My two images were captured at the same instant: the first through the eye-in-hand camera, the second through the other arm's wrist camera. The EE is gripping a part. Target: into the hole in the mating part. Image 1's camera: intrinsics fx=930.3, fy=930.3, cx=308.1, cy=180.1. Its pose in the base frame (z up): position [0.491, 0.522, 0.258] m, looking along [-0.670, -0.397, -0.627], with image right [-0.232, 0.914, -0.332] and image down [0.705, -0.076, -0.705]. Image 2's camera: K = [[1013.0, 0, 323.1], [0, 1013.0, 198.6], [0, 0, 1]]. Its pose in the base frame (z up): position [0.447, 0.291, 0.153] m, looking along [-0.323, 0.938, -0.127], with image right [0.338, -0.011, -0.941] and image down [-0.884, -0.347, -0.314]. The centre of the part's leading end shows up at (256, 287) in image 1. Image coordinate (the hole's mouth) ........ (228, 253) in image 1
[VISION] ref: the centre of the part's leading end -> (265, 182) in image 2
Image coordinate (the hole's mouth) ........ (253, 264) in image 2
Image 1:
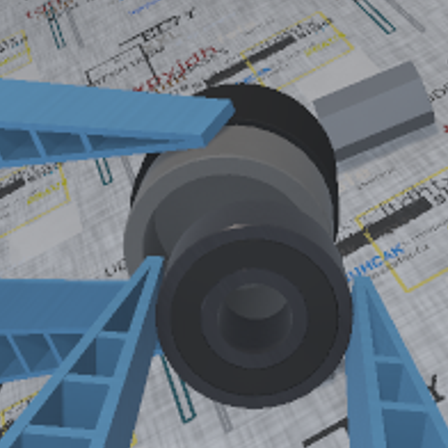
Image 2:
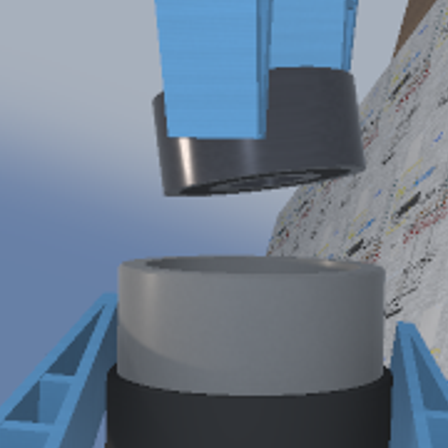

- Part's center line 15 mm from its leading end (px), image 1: (254, 318)
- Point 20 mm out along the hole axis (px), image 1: (220, 307)
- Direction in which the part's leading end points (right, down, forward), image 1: [-0.04, -0.24, 0.97]
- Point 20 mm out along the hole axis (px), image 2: (255, 136)
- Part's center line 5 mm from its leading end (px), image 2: (261, 151)
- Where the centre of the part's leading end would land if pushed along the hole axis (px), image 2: (263, 262)
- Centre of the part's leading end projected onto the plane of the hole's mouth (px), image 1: (259, 253)
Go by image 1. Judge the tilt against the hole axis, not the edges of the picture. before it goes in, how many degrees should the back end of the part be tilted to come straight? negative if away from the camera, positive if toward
-9.7°
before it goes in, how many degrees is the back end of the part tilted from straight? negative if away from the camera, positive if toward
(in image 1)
+9.7°
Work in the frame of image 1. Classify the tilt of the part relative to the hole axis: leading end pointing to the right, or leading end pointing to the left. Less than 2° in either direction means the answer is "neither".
neither
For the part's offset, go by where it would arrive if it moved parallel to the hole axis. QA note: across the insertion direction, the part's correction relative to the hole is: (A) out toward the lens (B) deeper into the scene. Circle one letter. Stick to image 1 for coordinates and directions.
B
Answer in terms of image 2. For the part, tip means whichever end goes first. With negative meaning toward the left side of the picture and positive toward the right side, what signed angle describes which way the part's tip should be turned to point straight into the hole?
-8.4°
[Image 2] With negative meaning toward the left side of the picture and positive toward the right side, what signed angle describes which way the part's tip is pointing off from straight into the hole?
+8.4°
